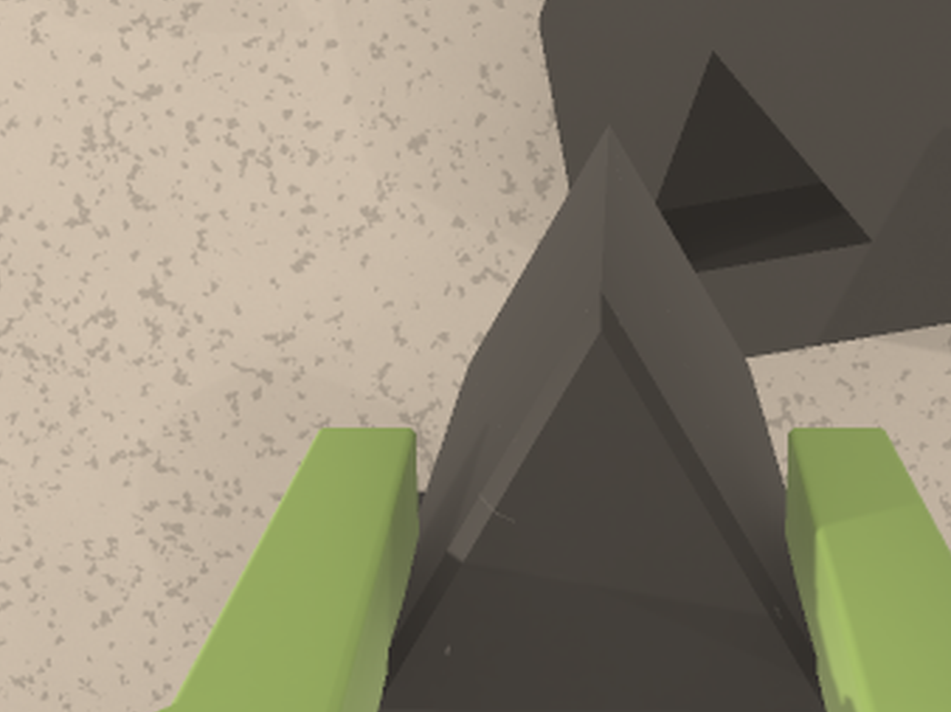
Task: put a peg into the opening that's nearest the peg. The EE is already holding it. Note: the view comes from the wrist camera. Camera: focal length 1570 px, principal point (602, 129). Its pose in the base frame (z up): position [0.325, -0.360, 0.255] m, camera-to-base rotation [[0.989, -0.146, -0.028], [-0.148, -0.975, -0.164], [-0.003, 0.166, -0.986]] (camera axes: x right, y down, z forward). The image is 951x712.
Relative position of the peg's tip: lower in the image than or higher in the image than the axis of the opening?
Lower
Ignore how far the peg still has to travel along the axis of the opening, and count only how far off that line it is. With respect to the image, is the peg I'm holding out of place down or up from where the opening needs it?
down
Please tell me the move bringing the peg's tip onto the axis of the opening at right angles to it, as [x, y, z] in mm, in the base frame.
[18.2, 2.8, 0.0]
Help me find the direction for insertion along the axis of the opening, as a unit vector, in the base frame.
[0.00, 0.00, -1.00]
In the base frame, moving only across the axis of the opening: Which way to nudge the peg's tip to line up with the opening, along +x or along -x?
+x
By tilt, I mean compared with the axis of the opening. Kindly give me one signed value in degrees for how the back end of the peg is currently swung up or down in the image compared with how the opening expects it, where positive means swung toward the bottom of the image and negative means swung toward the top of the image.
-2°
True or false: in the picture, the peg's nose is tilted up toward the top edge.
False
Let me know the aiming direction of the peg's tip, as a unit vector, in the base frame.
[0.00, -0.04, -1.00]
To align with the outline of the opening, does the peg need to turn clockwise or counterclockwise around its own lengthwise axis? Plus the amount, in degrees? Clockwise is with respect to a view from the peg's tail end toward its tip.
10 degrees counterclockwise
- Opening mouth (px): (736, 193)
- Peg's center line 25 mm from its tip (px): (607, 337)
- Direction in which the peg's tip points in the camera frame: [0.01, -0.13, 0.99]
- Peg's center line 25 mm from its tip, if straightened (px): (609, 346)
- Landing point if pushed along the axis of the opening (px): (608, 232)
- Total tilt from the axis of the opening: 2 degrees
